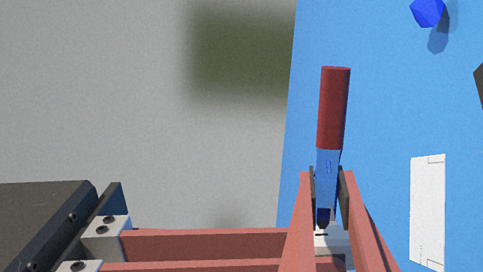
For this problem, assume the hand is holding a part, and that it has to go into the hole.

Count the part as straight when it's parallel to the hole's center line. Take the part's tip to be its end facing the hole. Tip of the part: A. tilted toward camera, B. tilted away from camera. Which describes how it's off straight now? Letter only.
A
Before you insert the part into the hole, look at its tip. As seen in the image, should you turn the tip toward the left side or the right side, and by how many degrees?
The right side, 3.8 degrees
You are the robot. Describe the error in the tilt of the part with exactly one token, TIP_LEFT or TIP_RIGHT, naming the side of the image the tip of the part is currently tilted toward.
TIP_LEFT
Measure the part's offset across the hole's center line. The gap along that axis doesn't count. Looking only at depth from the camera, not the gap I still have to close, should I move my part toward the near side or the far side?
Toward the far side.
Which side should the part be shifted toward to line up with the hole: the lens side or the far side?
the far side
